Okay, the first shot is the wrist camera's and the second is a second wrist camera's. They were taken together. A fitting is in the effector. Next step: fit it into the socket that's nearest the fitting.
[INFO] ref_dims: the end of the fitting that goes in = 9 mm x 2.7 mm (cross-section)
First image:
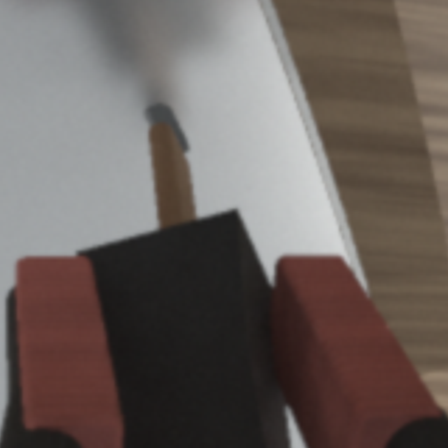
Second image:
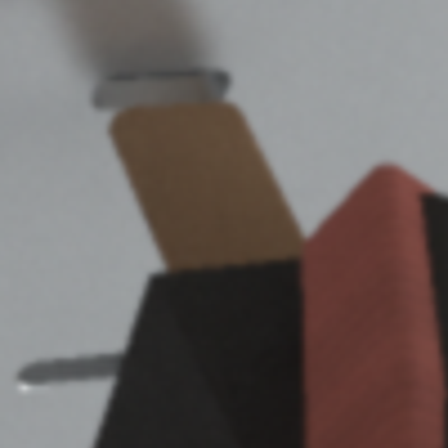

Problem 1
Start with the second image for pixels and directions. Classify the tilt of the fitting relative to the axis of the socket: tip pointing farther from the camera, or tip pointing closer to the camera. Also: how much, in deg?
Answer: 0°
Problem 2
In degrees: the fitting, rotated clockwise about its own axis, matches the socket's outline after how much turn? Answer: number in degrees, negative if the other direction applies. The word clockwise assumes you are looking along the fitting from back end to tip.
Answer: 0
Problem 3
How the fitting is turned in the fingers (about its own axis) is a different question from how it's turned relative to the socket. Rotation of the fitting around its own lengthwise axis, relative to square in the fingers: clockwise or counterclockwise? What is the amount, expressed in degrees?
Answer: 25° counterclockwise
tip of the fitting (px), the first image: (169, 147)
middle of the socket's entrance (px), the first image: (167, 131)
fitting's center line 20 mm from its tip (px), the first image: (186, 295)
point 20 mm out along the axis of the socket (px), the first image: (185, 275)
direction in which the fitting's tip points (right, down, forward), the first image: [0.02, -0.79, 0.61]
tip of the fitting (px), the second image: (174, 118)
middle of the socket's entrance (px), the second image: (163, 90)
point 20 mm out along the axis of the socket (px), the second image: (275, 332)
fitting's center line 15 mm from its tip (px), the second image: (258, 300)
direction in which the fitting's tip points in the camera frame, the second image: [-0.35, -0.57, 0.74]
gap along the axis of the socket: 2.5 mm
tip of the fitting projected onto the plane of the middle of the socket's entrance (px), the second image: (161, 91)
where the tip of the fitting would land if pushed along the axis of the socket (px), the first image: (166, 131)
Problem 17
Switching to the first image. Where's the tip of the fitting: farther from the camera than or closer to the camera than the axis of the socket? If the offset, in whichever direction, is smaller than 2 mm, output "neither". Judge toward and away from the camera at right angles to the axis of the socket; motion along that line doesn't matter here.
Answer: neither
